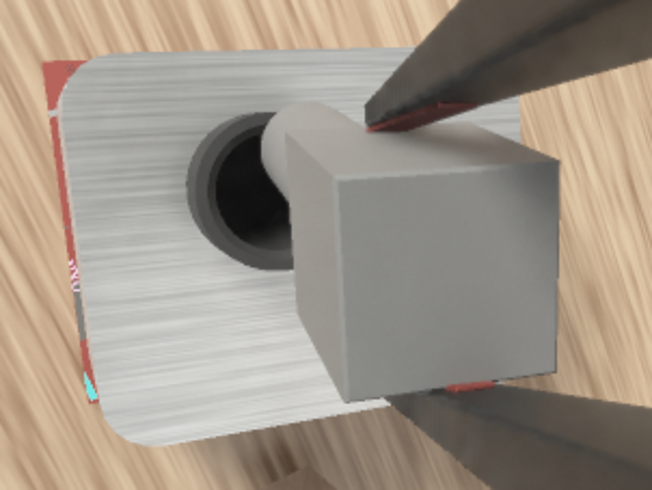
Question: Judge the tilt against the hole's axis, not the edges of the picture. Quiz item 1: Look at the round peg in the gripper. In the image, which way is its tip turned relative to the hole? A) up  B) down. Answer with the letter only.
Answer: A
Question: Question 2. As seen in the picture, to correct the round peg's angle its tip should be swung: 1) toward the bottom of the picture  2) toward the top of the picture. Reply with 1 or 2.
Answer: 1
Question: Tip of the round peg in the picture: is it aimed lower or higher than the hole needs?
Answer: higher
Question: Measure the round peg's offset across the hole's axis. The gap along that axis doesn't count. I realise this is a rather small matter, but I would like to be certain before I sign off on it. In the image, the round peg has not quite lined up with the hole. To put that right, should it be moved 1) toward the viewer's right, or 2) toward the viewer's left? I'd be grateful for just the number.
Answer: 2
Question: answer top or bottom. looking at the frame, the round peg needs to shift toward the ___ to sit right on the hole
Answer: bottom
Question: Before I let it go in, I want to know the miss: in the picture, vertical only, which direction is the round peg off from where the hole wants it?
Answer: Up
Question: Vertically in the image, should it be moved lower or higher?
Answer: Lower
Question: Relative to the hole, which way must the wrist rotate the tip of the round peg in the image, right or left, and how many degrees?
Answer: Left, 4 degrees
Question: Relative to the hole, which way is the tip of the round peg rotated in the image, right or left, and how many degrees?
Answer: Right, 4 degrees
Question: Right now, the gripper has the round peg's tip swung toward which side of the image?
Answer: Right
